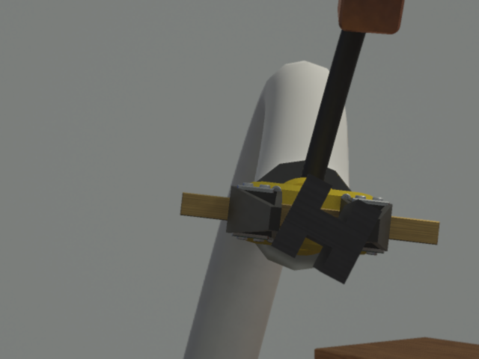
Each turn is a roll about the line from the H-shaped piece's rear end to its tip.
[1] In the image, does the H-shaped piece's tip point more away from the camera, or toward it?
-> Toward

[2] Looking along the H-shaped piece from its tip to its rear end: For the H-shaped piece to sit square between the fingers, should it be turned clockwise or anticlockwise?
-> Anticlockwise

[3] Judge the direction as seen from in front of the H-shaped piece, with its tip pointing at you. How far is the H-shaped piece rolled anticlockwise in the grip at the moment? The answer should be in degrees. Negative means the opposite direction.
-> -21

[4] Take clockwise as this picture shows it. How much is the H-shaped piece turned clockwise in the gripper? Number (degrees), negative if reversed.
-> +21
